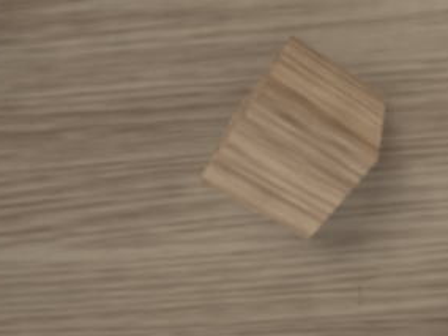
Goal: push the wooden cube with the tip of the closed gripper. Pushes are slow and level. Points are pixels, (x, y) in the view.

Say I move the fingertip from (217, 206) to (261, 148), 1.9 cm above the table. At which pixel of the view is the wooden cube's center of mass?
(299, 134)

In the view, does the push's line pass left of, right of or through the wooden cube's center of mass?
Left of it

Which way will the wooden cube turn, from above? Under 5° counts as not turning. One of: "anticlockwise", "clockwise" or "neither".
clockwise
